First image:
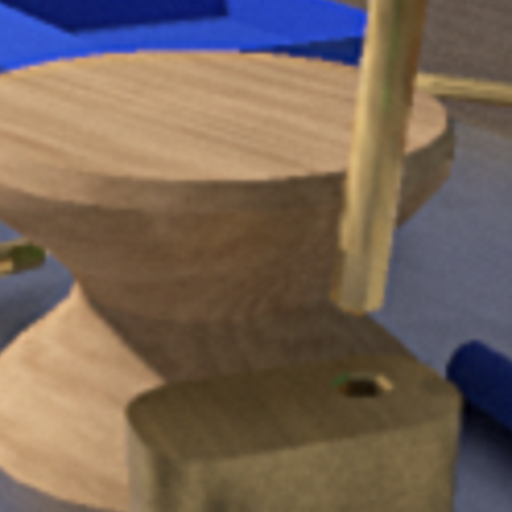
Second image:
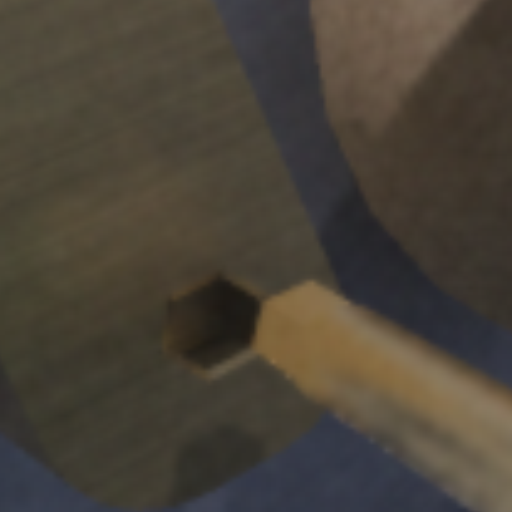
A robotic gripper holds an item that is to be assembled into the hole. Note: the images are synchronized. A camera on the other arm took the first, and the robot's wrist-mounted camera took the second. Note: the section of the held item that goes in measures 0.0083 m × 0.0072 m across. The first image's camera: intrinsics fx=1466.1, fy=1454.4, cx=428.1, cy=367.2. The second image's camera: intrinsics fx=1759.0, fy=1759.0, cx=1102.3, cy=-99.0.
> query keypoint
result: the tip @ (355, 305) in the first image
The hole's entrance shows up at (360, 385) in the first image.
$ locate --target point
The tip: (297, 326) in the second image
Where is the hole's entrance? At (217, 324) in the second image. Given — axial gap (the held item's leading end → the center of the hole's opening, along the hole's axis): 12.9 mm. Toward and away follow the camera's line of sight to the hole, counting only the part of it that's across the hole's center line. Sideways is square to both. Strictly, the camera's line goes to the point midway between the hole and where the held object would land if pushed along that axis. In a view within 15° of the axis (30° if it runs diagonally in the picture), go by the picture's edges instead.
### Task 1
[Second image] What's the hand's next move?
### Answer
Swing the item's back end 5° up in the image and 4° towards the camera, pivoting on its tip. Roll it 4° counterclockwise, as seen from its back end. Move the item 2 mm down in the image and 2 mm towards the camera. Then guide it straight in.
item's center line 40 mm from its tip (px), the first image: (390, 58)
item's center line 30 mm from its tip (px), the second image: (443, 417)
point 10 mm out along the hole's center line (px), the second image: (253, 339)
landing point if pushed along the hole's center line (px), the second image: (248, 307)
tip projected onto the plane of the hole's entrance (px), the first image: (353, 377)
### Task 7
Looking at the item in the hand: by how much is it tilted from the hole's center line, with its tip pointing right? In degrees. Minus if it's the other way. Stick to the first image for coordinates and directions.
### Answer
-6
